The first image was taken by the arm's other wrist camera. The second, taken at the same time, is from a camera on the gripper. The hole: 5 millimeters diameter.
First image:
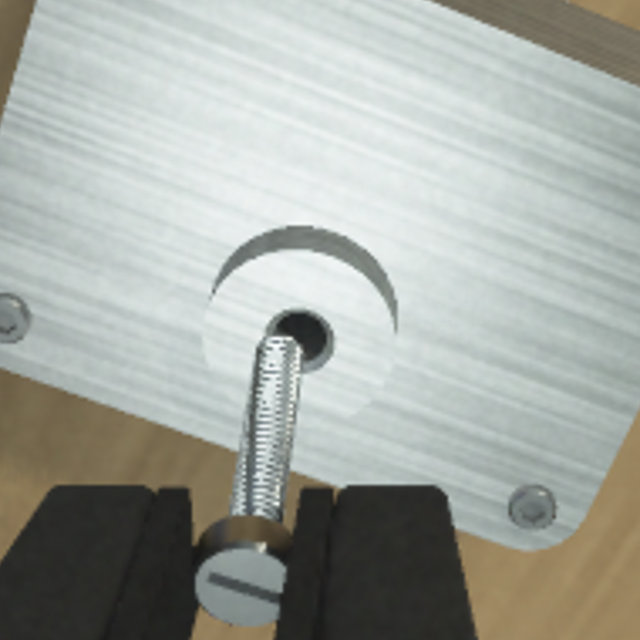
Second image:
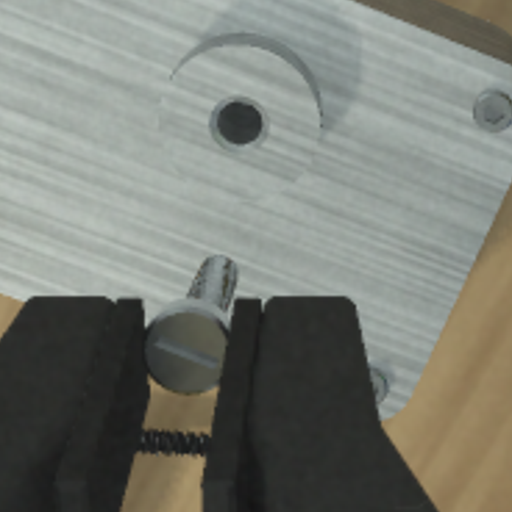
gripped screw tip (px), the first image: (279, 353)
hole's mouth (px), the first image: (299, 341)
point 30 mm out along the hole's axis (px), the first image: (270, 496)
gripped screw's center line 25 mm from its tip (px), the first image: (251, 548)
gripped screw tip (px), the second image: (219, 273)
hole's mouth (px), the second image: (239, 125)
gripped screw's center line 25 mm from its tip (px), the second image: (192, 338)
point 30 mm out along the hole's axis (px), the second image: (214, 211)
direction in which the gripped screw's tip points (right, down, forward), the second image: [0.00, -0.26, 0.97]
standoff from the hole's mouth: 22.6 mm
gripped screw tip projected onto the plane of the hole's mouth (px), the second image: (237, 202)
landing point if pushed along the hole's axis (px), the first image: (300, 249)

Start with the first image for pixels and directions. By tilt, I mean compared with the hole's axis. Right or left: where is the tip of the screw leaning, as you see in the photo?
left

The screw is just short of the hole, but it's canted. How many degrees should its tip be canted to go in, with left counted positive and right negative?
-2°

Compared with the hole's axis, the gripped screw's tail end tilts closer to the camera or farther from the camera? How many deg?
farther, 8°

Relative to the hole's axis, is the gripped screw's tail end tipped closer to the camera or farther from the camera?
farther

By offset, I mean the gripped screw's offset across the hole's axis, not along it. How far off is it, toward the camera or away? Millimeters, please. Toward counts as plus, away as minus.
+8.9 mm

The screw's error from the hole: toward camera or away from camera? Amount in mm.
Toward camera, 8.9 mm.
